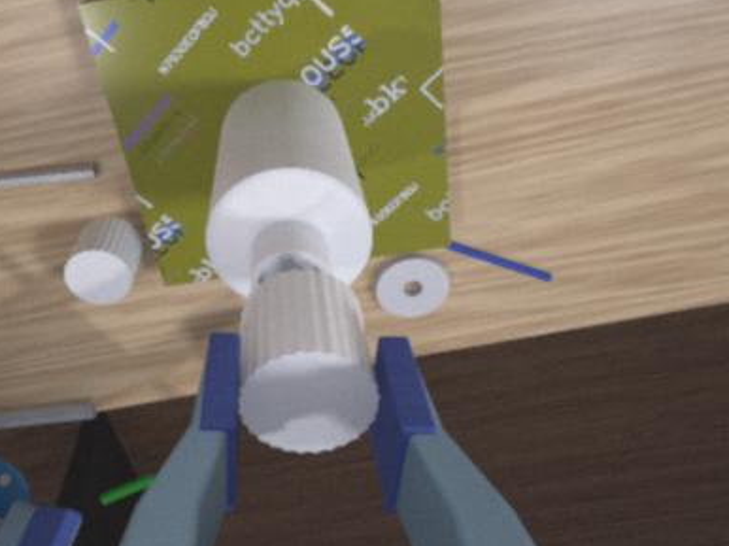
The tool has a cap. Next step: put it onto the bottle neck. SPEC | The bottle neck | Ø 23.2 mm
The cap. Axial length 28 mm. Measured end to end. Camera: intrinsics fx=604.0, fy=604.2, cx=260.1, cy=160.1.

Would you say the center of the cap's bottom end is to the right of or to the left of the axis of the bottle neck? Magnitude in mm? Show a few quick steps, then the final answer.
Leading end at (301, 317), bottle neck at (291, 286)
Gap along the axis ≈ 12.8 mm
Pushed straight on, it lands at (298, 285)
Its miss has a component of 6.7 px to the right
Scale that way ≈ 3.64 px/mm
Offset = 6.7 / 3.64 = 1.8 mm
=> Right, 1.8 mm
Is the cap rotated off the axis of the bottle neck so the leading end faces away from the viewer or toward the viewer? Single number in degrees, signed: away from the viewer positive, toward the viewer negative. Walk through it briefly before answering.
If it were straight, the cap would be seen about 41° from end-on
It's seen about 41° from end-on
Its back end leans 41 - 41 = 0°
=> 0
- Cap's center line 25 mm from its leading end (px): (307, 394)
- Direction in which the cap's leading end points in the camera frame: [0.00, -0.45, 0.89]
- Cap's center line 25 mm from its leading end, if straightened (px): (307, 394)
